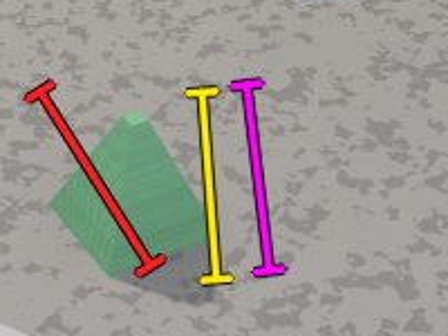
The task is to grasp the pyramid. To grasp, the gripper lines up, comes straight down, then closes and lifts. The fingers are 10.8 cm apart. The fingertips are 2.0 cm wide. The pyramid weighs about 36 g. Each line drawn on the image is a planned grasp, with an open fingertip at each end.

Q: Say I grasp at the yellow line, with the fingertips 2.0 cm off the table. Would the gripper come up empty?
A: Yes
